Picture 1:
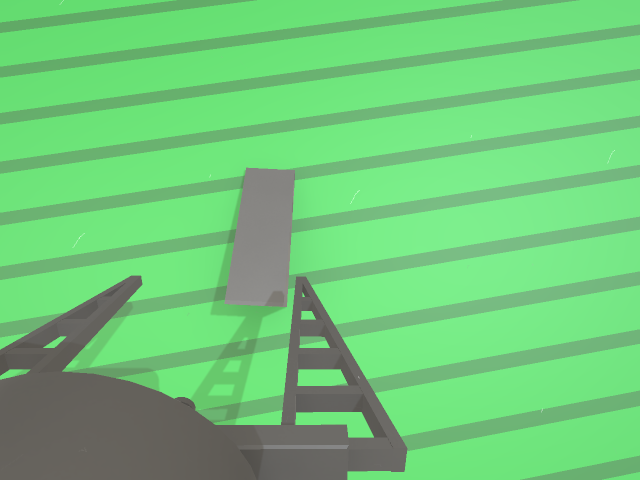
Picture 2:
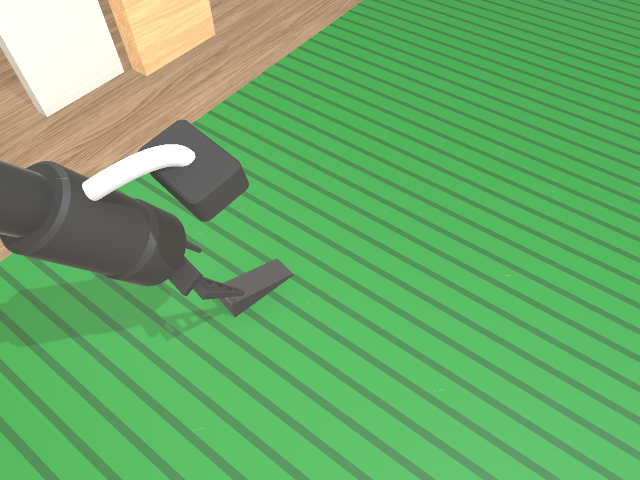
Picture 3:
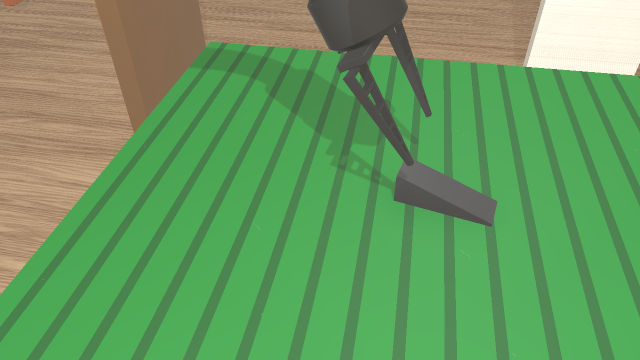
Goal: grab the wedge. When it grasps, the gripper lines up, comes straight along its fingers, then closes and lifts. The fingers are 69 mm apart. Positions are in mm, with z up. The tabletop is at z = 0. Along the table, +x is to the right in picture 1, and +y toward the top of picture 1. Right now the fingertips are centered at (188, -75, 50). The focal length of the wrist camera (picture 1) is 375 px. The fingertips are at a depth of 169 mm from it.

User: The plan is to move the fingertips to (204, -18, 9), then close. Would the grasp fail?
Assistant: Yes.
